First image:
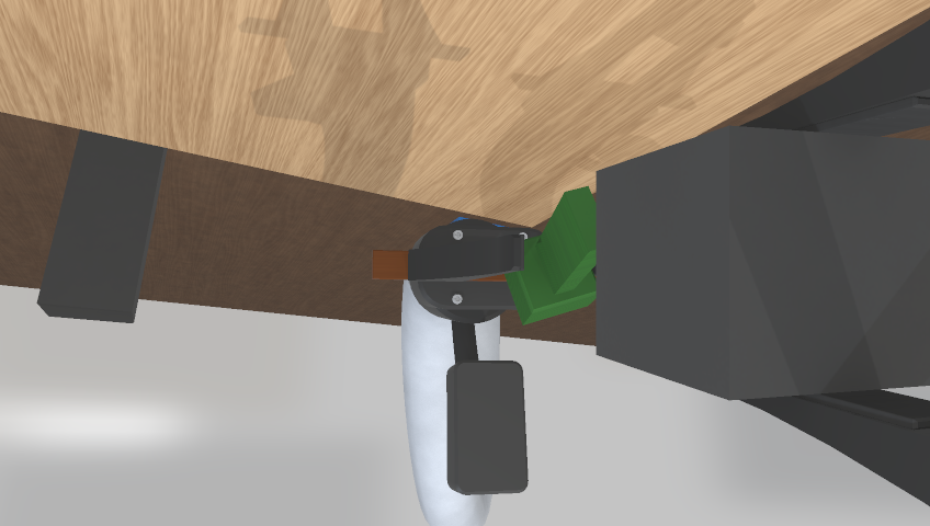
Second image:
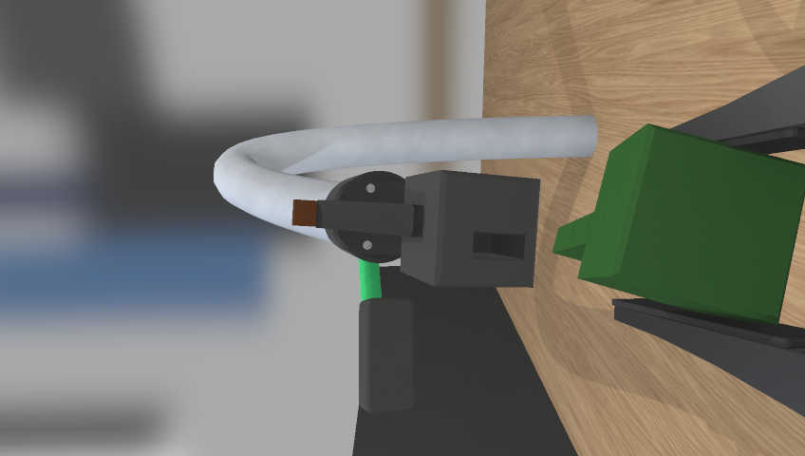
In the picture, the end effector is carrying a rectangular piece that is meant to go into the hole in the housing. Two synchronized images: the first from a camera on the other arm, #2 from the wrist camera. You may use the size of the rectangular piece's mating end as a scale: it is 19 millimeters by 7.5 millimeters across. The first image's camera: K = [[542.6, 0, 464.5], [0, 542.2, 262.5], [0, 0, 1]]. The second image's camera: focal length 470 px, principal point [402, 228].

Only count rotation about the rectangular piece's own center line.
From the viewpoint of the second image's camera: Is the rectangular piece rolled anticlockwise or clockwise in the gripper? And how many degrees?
Clockwise, 15°
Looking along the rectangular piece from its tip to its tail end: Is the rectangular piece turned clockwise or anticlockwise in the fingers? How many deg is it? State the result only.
Anticlockwise, 15°
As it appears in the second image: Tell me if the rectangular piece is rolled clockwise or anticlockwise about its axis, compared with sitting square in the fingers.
Clockwise
